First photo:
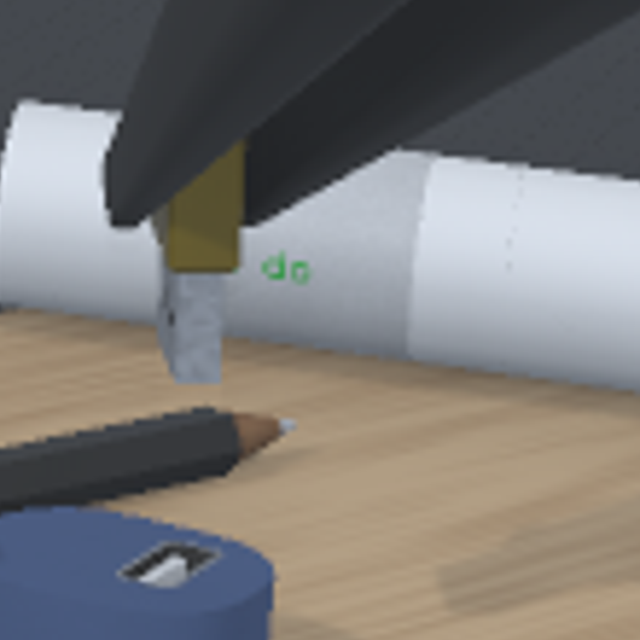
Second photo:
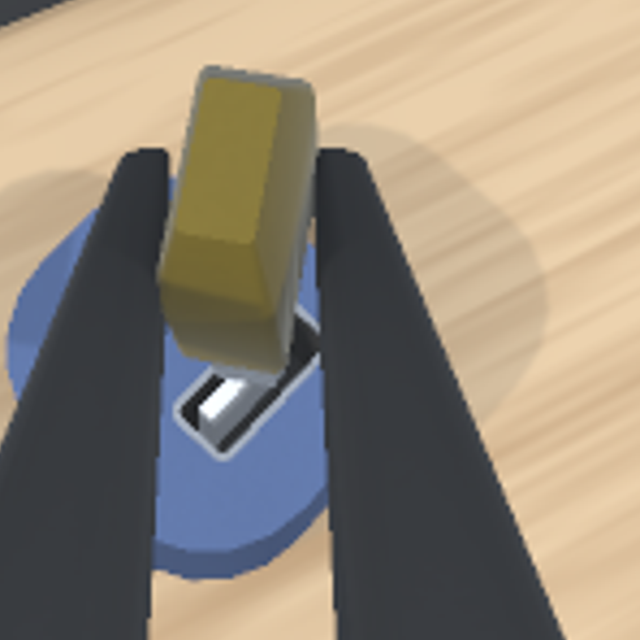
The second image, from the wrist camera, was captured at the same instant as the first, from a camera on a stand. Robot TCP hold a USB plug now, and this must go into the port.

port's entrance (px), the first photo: (169, 564)
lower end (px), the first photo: (188, 361)
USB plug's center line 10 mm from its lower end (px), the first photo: (192, 265)
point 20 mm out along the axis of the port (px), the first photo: (187, 368)
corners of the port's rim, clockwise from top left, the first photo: (119, 575), (171, 542), (219, 553), (168, 587)
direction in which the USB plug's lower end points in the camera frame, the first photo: [-0.02, 0.96, 0.27]
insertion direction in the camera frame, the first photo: [-0.07, 0.98, 0.18]
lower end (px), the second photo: (260, 299)
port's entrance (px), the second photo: (253, 376)
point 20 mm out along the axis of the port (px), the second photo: (260, 302)
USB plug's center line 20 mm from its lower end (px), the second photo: (244, 226)
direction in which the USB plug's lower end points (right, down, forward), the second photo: [0.06, 0.42, 0.90]
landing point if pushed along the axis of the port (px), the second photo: (253, 376)
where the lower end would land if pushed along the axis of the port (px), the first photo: (169, 564)

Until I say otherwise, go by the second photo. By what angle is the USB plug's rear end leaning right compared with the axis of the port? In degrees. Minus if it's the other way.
-4

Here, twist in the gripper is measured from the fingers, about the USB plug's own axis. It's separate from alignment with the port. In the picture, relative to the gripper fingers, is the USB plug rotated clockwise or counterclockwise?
It's rotated clockwise.

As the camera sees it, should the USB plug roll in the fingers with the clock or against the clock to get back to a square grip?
against the clock

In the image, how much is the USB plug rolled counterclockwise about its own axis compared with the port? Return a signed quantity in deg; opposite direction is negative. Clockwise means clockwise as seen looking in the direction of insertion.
+32

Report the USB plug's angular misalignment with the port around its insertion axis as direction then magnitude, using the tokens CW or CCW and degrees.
CCW 32

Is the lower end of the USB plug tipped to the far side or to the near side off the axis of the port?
far side

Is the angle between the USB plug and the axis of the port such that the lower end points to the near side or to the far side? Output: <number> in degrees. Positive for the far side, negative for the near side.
+5
